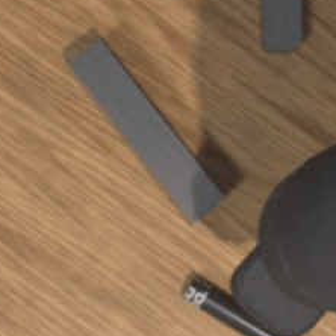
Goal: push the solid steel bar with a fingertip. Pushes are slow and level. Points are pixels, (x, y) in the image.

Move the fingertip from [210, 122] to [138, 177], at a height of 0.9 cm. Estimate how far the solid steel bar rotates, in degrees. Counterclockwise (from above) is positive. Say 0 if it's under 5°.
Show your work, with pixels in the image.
In the image, it goes mostly left.
The center of mass is at [145, 133].
The push's line passes below the center of mass.
Pushing left, below the center of mass, turns it clockwise.
Answer: -36
